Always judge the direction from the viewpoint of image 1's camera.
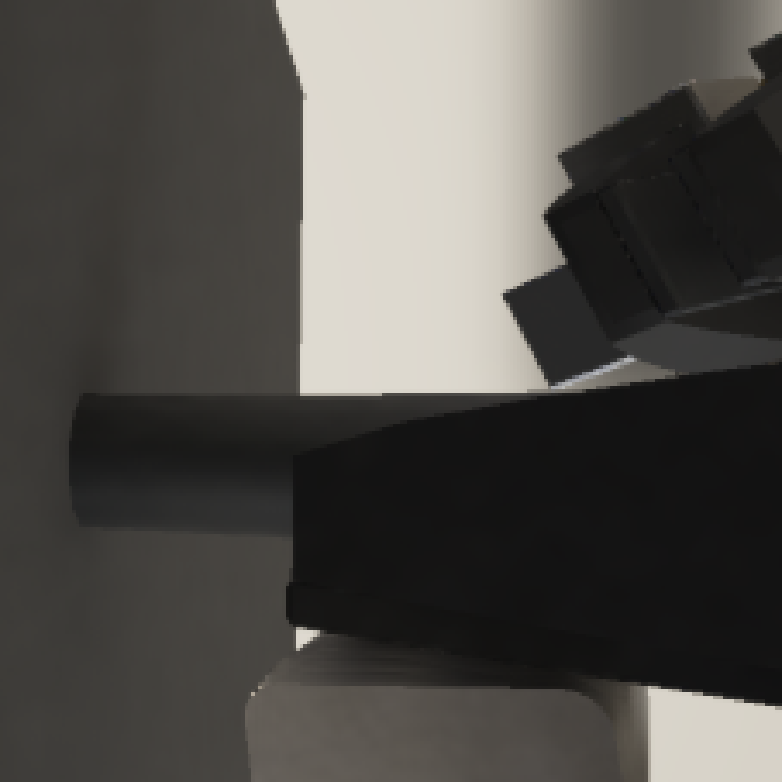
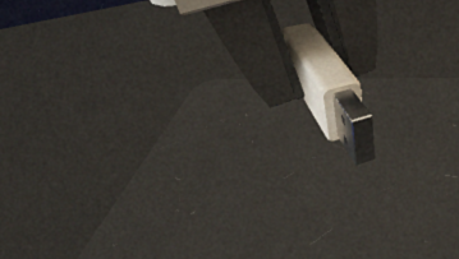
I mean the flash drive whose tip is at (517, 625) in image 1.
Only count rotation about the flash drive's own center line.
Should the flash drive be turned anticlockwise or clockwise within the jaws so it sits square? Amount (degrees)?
7 degrees clockwise

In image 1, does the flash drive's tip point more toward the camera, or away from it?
away
